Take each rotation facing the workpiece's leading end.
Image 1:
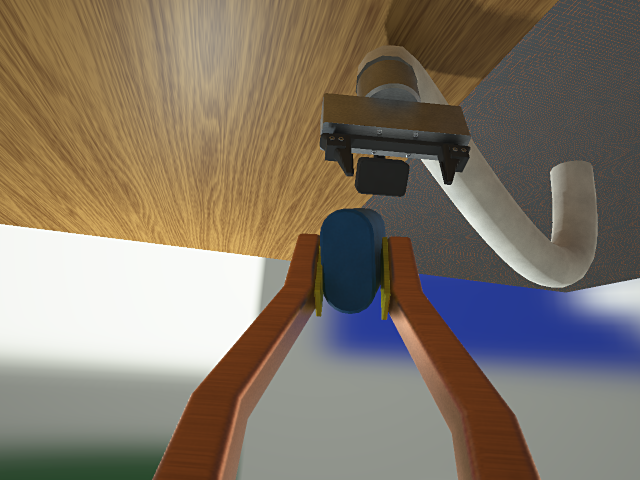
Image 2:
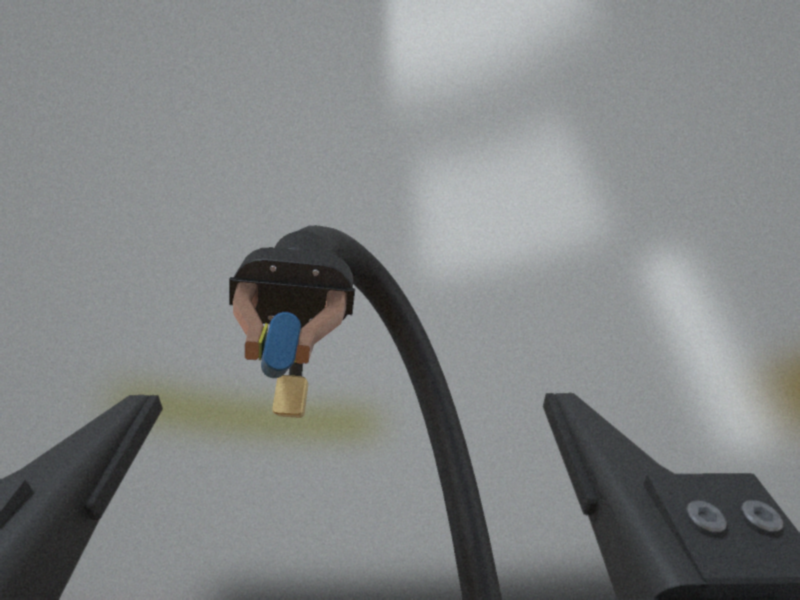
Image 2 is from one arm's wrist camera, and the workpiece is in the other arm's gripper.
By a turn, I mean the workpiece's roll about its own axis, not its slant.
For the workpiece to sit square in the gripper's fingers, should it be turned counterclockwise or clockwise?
Counterclockwise
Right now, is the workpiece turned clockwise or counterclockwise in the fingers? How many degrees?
Clockwise, 5 deg
